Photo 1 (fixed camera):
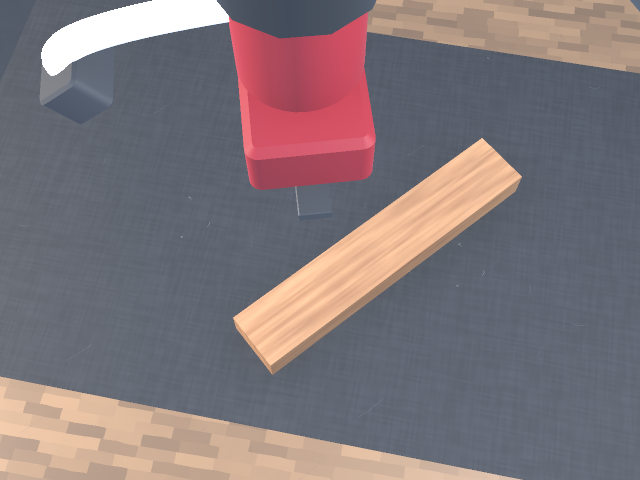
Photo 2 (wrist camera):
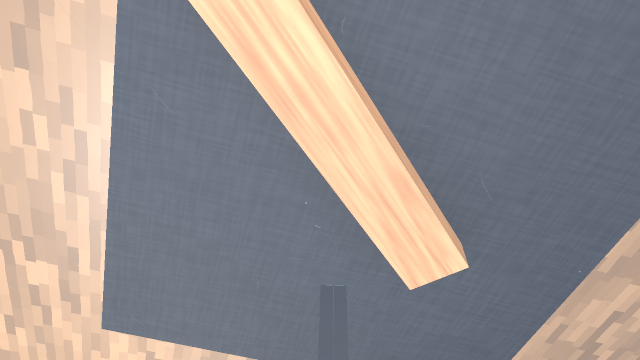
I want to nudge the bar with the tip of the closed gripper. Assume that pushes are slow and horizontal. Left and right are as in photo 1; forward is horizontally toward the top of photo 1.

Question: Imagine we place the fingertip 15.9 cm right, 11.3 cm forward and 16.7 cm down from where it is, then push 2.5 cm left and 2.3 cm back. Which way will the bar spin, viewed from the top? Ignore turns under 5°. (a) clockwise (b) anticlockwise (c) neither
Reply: c
